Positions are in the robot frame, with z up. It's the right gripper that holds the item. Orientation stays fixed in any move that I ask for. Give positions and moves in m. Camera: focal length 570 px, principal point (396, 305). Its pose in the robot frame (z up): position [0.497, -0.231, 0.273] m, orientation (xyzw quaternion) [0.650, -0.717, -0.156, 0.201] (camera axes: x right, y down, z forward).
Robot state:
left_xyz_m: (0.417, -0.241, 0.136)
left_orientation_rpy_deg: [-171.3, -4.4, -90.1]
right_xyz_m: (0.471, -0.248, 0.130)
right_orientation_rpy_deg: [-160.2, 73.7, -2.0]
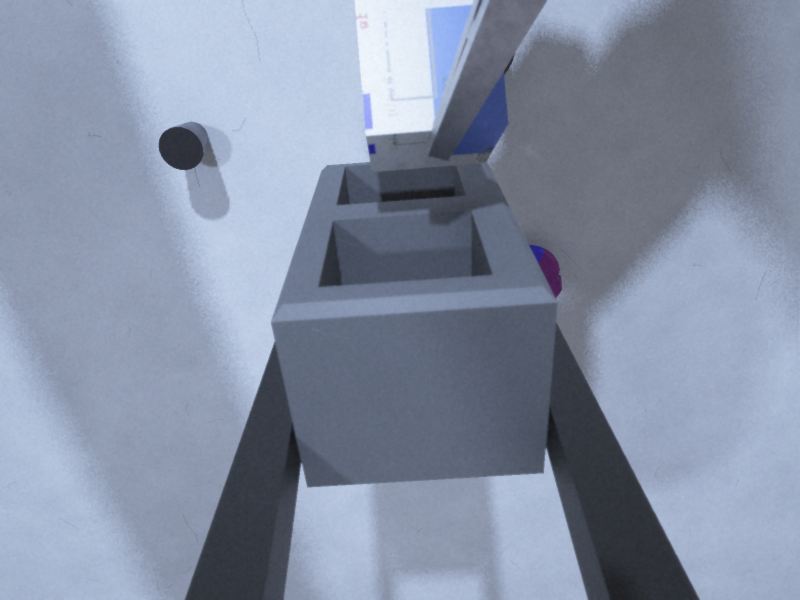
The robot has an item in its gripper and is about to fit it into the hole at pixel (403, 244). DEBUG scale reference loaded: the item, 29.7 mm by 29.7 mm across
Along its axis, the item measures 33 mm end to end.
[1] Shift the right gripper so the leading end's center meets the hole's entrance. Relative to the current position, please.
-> (-0.015, 0.010, 0.017)

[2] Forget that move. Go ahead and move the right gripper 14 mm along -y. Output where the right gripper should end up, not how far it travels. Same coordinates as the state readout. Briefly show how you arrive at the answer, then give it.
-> Now at (0.471, -0.248, 0.130)
Move by (0.000, -0.014, 0.000)
x: 0.471 + 0.000 = 0.471
y: -0.248 - 0.014 = -0.262
z: 0.130 + 0.000 = 0.130
So: (0.471, -0.262, 0.130)
